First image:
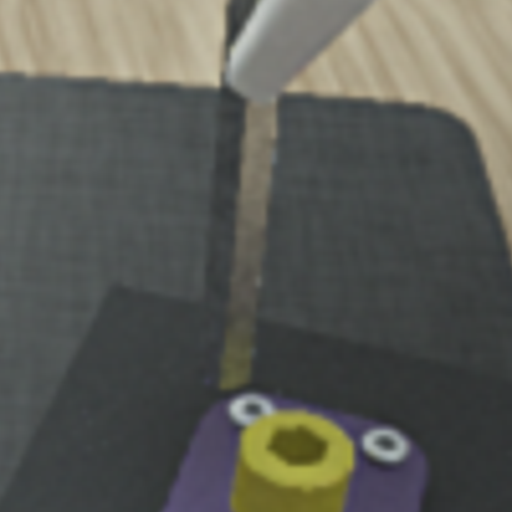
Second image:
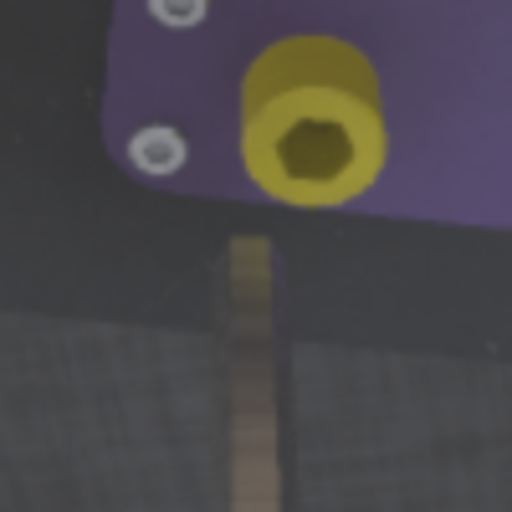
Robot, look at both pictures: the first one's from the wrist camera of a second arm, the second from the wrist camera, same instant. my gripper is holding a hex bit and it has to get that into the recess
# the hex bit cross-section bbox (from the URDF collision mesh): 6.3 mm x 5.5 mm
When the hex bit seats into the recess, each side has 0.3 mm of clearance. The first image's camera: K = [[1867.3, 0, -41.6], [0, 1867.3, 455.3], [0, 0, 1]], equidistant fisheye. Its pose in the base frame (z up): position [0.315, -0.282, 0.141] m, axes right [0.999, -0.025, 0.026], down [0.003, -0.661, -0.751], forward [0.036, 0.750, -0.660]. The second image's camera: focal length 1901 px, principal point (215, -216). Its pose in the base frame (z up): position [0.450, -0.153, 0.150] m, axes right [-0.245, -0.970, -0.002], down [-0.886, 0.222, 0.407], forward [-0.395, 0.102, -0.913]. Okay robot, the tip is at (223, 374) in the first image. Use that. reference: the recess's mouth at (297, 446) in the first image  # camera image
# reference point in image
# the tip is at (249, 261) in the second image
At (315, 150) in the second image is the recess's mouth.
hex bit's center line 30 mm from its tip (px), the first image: (246, 130)
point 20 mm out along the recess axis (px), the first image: (326, 291)
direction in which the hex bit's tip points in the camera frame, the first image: [0.01, 0.75, 0.66]
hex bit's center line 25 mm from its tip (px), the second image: (255, 490)
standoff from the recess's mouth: 0.0034 m
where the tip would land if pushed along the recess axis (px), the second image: (249, 236)
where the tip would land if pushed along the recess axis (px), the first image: (219, 399)
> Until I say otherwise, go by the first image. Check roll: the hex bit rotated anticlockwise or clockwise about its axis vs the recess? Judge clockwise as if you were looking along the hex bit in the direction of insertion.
anticlockwise
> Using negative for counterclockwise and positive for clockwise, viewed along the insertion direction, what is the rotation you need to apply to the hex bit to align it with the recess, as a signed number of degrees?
+7.3°
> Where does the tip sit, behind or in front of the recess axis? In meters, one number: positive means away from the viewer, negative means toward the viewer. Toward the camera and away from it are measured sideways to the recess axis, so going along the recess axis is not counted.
+0.0054
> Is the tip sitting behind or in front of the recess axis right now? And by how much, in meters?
behind, 0.0054 m
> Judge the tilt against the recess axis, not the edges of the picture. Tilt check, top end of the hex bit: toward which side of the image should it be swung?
Right
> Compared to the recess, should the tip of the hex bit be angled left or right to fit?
Left.
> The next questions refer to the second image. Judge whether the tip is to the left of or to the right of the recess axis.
left
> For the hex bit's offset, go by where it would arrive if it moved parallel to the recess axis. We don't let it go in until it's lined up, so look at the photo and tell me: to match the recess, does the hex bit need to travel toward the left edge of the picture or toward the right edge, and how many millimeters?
Toward the right edge, 6.0 mm
